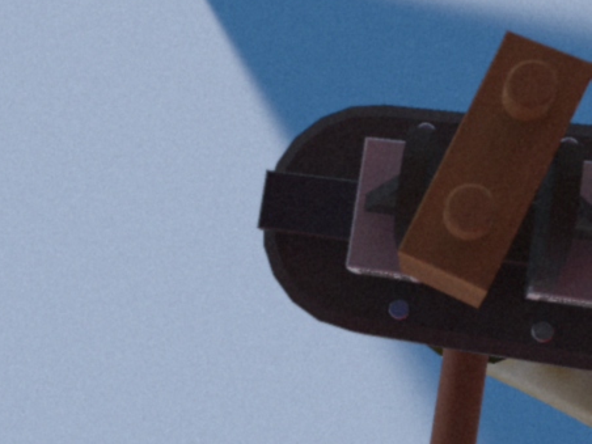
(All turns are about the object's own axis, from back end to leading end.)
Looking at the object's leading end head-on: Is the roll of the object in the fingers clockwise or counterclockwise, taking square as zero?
Clockwise
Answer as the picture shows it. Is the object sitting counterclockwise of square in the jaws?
No
